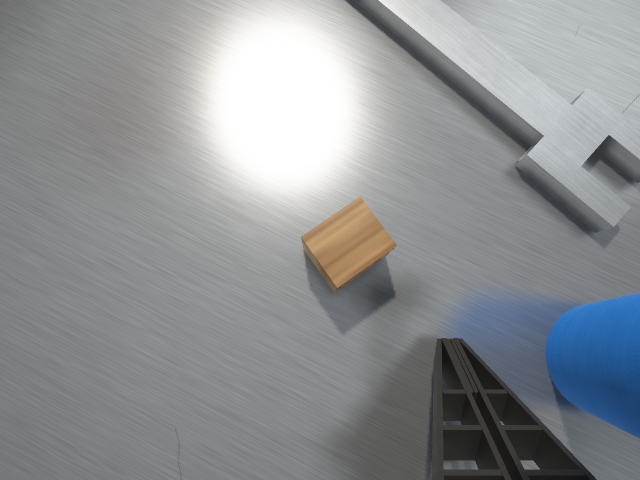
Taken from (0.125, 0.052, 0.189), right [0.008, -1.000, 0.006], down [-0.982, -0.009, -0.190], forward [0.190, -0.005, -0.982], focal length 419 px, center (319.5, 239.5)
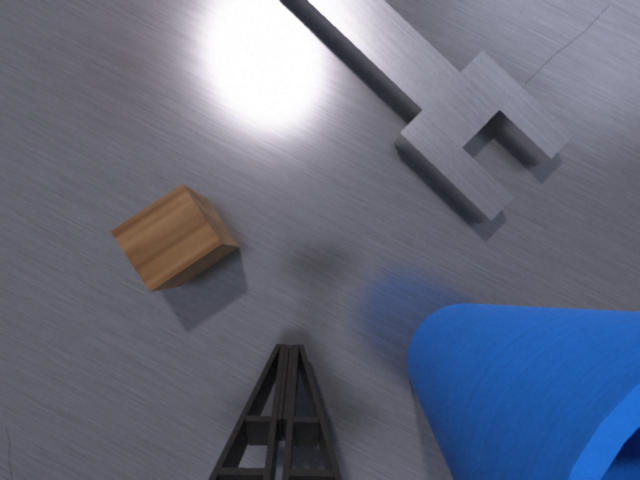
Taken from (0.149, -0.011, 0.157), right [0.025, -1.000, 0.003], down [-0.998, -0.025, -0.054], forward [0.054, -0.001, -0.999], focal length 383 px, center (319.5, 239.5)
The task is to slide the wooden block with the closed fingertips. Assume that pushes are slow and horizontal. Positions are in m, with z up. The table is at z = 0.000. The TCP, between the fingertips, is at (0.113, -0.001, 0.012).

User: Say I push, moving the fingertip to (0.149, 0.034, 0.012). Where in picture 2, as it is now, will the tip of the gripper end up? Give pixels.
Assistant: (198, 257)

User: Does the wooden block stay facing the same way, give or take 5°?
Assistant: Yes.
